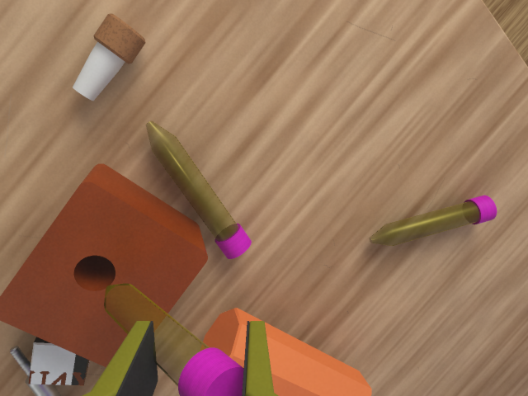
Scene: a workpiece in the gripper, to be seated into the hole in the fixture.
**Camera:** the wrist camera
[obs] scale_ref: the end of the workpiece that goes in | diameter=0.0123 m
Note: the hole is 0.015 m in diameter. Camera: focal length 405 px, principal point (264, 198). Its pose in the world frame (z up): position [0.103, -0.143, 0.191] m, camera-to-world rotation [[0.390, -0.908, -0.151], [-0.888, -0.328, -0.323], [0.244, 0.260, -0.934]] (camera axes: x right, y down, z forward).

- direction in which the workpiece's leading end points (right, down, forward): [-0.66, -0.19, 0.73]
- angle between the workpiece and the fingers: 41 degrees
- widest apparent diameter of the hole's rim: 42 px
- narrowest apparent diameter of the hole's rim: 35 px

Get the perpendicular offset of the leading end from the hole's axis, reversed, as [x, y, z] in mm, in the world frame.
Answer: [0.0, 6.6, 0.0]

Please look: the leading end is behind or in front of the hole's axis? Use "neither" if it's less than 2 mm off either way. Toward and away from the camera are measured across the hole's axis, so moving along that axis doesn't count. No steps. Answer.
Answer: neither
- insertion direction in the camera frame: [-0.24, -0.26, 0.93]

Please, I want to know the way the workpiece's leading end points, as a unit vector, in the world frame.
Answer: [-0.20, 0.41, -0.89]

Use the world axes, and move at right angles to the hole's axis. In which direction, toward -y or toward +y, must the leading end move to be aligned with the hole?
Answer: +y

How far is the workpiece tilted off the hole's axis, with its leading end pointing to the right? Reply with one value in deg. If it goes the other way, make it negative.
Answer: -25

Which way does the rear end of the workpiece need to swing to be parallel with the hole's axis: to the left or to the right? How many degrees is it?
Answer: left, 25 degrees
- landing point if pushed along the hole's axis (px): (112, 278)

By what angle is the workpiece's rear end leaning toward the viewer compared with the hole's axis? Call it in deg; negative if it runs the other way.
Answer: 11

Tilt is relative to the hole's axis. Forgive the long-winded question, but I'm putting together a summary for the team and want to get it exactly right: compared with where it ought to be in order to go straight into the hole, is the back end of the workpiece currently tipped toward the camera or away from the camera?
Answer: Toward

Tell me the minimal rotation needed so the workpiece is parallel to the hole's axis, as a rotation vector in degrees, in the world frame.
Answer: [-24, -12, 0]
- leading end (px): (109, 289)
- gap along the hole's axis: 9.3 mm
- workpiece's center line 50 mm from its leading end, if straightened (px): (87, 381)
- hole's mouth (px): (95, 273)
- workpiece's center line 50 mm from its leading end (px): (177, 351)
